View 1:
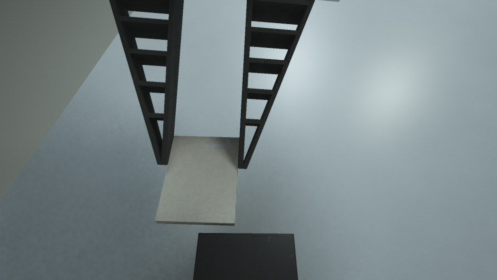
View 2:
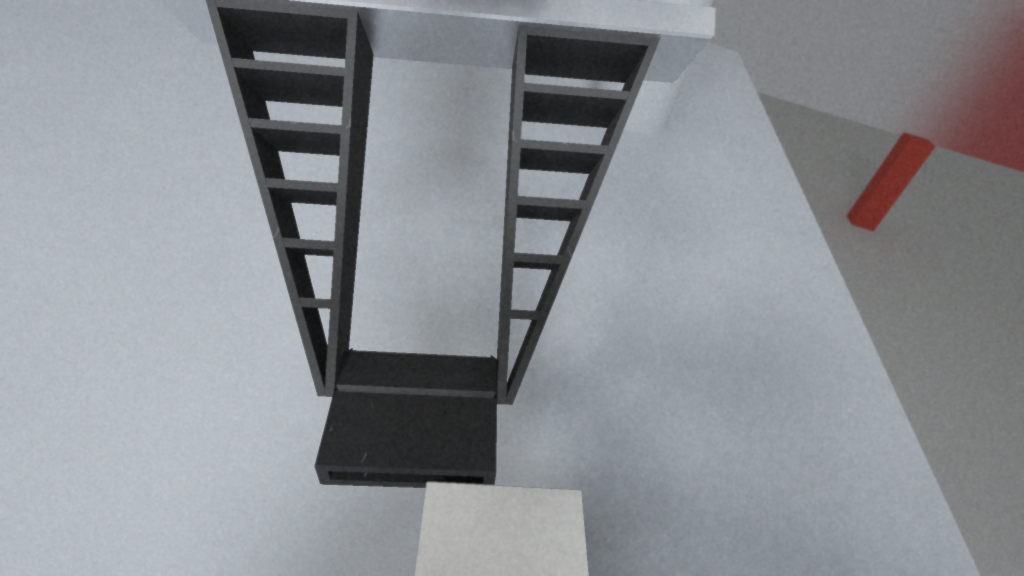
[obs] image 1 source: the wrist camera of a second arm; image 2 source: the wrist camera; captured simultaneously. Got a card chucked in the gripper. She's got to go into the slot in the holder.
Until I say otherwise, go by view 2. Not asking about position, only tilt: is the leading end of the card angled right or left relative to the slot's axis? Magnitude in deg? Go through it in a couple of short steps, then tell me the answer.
Leading end at [504, 488]
10 mm back along its center line: [502, 554]
If it were straight, that would be at [503, 555]
The difference has a component of 1.5 px left
At about 6.93 px/mm, that's 1.5 / 6.93 = 0.2 mm
Its back end leans asin(0.2 / 10) = 1° that way, so its leading end points right
Answer: 1 deg right

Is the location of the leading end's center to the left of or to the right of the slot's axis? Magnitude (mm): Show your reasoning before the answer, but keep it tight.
Leading end at [504, 488], slot at [407, 478]
Gap along the axis ≈ 2.7 mm
Pushed straight in, it lands at [504, 472]
Its miss has a component of 96.5 px right
Scale that way ≈ 6.23 px/mm
Offset = 96.5 / 6.23 = 15.5 mm
Answer: 15.5 mm right

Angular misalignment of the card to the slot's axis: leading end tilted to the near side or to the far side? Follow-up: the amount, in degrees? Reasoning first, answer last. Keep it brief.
Leading end at [504, 488]
10 mm back along its center line: [502, 554]
If it were straight, that would be at [503, 555]
The difference has a component of 1.1 px to the near side
At about 2.64 px/mm, that's 1.1 / 2.64 = 0.4 mm
Its back end leans asin(0.4 / 10) = 2° that way, so its leading end points to the far side
Answer: 2 deg to the far side

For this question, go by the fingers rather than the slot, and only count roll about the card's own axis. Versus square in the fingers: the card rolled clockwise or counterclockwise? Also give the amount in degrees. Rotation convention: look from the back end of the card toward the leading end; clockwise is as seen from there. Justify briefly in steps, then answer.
Across its leading end, its midline runs from [427, 484] to [579, 492]
Square in the fingers, that would run from [427, 487] to [580, 489]
So it's rolled about 4° clockwise
Answer: 4 deg clockwise

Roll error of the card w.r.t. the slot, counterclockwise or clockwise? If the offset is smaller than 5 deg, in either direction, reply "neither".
neither

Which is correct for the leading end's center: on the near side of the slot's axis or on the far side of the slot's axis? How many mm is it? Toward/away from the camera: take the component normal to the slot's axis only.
3.4 mm to the near side

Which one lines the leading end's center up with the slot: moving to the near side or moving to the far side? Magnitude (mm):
3.4 mm to the far side
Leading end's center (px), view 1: [195, 223]
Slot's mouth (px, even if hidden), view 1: [246, 236]
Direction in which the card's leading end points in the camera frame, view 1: [-0.03, 0.82, -0.57]
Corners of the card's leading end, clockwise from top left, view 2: [427, 481], [581, 489], [578, 495], [427, 487]
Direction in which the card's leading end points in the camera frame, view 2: [0.01, -0.68, 0.74]
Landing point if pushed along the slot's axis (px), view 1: [194, 232]

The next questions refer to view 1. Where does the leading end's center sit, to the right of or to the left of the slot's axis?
Left

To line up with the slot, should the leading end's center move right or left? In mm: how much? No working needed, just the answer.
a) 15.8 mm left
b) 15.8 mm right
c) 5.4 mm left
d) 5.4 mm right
b
